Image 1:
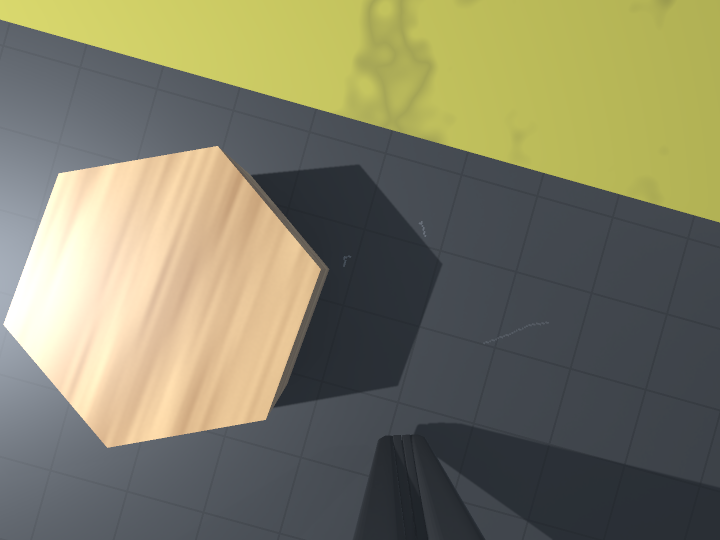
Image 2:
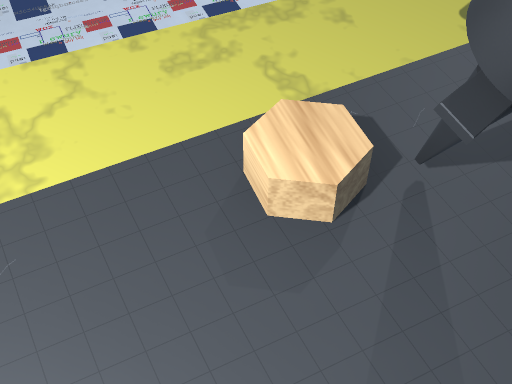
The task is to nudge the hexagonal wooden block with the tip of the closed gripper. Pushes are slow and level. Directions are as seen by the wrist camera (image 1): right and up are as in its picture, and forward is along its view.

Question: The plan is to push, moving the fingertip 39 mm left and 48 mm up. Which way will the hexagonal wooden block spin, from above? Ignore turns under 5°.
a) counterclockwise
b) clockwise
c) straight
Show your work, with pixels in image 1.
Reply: The push goes from [401, 440] to [250, 258].
In image 1, it goes mostly up.
The center of mass is at [188, 293]. Projected to the push's height, it's at [196, 291].
The push's line passes right of the center of mass.
Pushing up, right of the center of mass, turns it counterclockwise.
Answer: a
